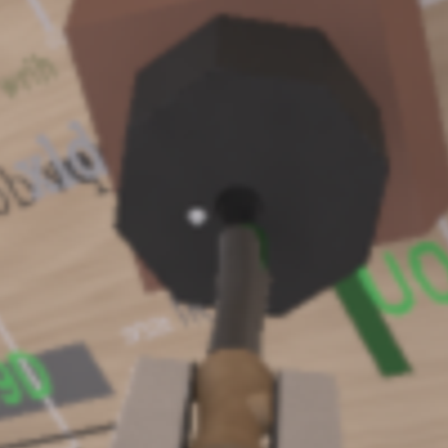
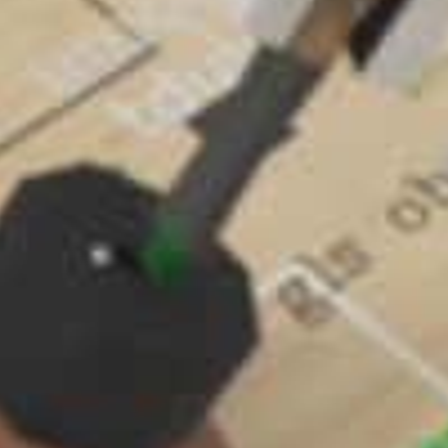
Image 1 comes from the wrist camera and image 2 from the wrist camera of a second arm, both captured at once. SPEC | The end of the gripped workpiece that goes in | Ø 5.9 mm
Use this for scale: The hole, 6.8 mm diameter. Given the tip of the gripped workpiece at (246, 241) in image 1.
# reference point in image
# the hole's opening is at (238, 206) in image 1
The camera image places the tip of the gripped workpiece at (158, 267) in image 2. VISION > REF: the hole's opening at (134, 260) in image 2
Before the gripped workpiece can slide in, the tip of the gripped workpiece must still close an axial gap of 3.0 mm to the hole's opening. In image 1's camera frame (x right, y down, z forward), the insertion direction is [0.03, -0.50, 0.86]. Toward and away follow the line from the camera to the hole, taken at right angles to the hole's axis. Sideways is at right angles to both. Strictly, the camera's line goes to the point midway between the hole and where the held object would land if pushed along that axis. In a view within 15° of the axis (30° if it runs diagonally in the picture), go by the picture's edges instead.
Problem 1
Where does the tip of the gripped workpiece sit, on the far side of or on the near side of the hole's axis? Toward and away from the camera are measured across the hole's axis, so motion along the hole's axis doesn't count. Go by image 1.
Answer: Far side
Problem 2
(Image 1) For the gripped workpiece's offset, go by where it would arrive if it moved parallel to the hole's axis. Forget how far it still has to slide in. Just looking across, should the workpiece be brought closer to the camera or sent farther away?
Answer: closer
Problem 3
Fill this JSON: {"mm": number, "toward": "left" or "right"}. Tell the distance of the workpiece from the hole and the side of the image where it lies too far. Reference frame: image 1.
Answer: {"mm": 1.3, "toward": "right"}
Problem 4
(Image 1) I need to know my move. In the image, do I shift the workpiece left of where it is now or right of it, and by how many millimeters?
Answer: Left of it, 1.3 mm
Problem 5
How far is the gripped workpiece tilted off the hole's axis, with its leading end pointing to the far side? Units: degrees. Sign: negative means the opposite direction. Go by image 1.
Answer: 1
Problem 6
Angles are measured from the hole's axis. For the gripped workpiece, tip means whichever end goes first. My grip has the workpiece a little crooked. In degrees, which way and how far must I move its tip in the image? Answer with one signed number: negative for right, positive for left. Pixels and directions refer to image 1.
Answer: 2°
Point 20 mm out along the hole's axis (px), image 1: (236, 272)
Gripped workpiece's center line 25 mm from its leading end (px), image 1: (238, 326)
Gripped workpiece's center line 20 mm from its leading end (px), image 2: (228, 157)
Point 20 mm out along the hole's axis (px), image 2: (207, 154)
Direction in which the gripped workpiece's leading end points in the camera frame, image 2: [-0.45, 0.69, 0.57]
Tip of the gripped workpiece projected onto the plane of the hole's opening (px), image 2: (148, 282)
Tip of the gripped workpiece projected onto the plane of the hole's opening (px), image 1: (246, 232)
